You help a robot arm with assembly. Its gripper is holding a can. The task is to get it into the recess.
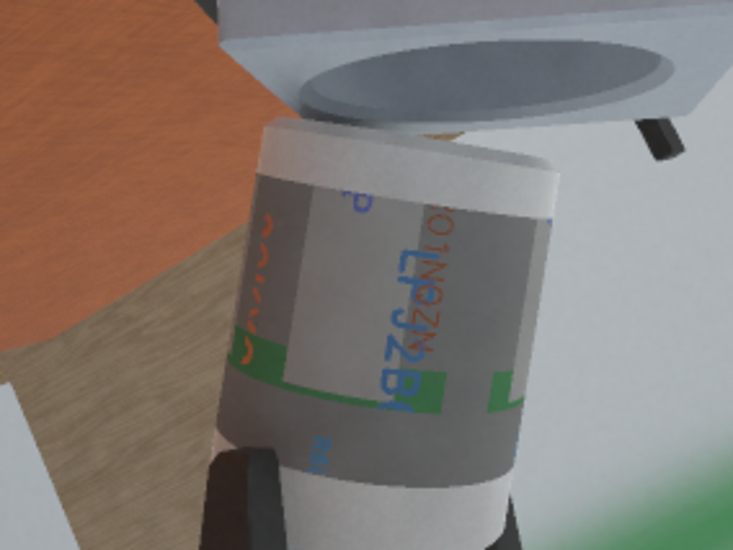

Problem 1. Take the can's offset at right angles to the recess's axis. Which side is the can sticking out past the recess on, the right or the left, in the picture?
left
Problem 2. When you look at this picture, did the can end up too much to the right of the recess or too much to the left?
left
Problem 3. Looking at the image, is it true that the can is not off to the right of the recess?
Yes
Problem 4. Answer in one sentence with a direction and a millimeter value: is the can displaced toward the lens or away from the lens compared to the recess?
It is displaced 9 mm away from the lens.
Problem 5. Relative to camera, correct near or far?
Near
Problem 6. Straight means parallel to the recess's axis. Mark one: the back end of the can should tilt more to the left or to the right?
right
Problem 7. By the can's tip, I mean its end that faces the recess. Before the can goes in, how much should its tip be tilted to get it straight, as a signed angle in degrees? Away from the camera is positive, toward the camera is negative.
+8°
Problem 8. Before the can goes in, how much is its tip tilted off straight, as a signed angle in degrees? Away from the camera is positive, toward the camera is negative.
-8°
